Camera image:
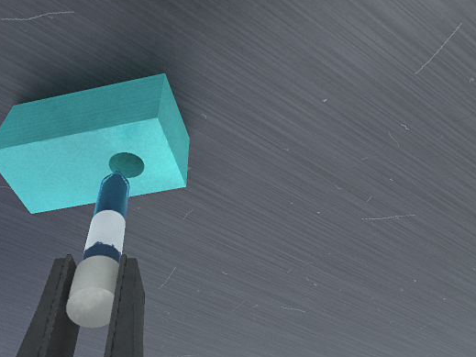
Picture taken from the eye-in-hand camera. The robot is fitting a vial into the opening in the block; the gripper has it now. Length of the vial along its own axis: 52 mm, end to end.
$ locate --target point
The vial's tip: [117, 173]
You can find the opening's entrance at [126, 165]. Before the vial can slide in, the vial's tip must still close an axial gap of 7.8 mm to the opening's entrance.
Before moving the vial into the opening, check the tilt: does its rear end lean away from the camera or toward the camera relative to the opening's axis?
toward
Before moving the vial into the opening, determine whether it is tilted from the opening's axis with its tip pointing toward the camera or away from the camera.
away
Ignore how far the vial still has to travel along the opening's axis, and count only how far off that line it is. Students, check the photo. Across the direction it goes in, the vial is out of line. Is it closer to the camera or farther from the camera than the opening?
Closer
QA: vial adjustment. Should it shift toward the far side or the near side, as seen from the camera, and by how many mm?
Far side, 3.9 mm
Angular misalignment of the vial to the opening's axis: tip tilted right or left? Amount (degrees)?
left, 2 degrees
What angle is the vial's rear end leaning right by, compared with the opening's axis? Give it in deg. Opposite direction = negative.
2
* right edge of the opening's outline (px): [144, 168]
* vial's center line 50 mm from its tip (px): [94, 299]
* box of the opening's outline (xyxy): [108, 152, 144, 177]
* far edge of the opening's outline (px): [123, 177]
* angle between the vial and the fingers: 23 degrees
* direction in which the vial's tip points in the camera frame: [-0.12, -0.33, 0.94]
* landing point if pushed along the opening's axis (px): [121, 155]
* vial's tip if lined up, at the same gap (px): [122, 183]
